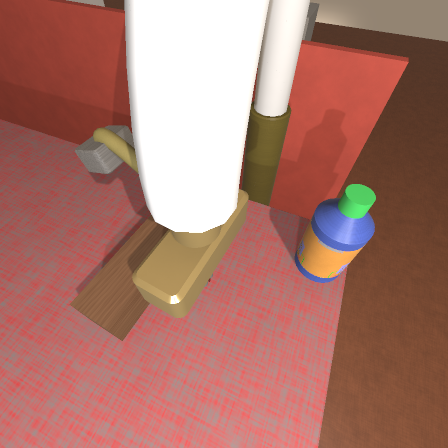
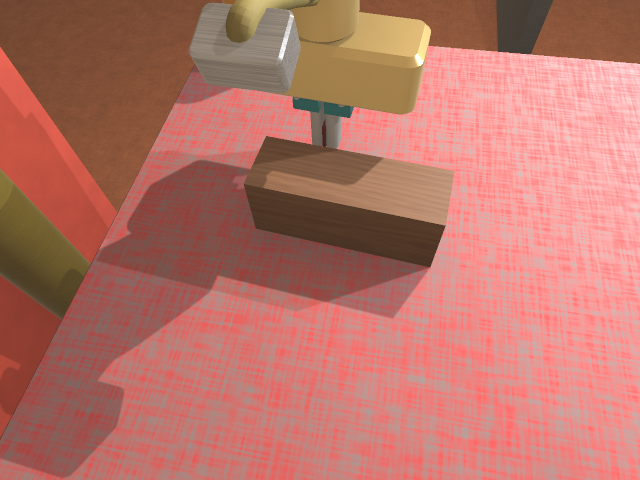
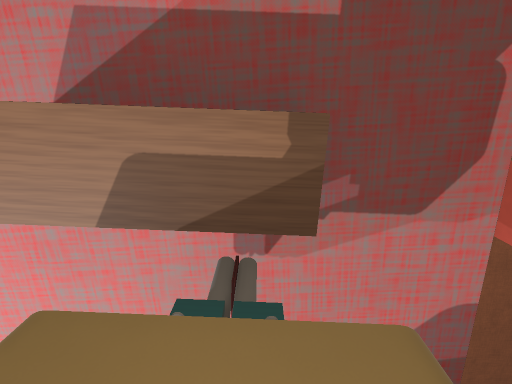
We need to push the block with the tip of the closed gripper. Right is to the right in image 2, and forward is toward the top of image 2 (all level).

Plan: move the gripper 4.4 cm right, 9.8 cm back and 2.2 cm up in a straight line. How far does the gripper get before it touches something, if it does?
About 4.5 cm
